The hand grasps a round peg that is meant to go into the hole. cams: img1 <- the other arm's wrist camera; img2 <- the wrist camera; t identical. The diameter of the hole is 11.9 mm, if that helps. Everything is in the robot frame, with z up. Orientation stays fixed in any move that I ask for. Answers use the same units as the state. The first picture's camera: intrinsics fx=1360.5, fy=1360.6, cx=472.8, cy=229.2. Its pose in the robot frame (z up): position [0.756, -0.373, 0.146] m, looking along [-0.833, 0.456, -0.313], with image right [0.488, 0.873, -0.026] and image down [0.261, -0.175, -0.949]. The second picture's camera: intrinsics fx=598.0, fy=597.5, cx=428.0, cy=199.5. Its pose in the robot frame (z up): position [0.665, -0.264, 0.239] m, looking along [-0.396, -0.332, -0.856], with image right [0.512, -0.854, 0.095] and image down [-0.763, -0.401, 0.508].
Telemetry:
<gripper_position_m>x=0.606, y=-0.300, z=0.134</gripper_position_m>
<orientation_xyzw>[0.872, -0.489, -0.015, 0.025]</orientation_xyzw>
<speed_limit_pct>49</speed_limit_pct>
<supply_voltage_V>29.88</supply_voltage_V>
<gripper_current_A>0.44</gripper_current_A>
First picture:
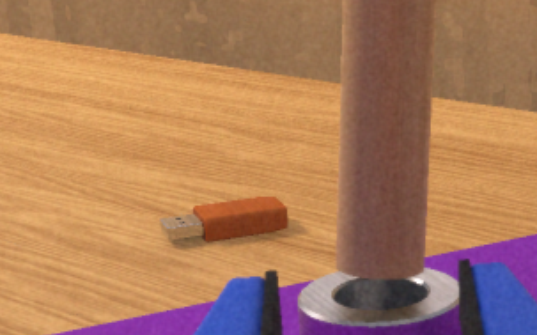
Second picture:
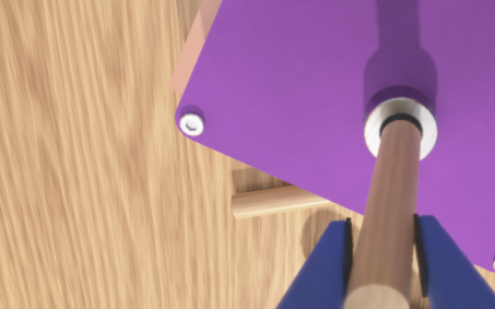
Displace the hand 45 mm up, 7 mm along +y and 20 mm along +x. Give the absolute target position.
x=0.626, y=-0.293, z=0.179
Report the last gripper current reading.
0.44 A
